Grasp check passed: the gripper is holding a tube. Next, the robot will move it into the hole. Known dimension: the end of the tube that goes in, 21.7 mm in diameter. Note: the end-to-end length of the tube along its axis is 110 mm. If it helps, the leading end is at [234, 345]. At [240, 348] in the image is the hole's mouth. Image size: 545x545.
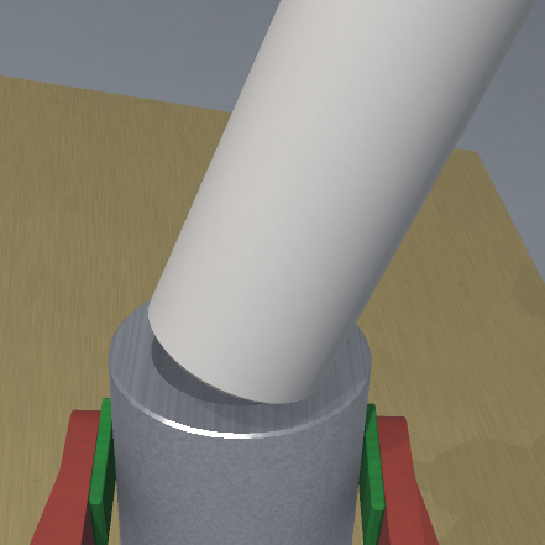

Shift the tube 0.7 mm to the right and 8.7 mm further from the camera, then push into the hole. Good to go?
No. Swing the tube's rear end 21° to the left and 2° nearer to the camera, pivoting on its leading end. Then make that move, and slide it straight in.
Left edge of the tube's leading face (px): [154, 317]
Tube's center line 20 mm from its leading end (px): [306, 200]
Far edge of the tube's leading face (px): [234, 300]
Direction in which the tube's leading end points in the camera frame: [-0.38, 0.78, 0.49]
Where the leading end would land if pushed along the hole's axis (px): [233, 392]
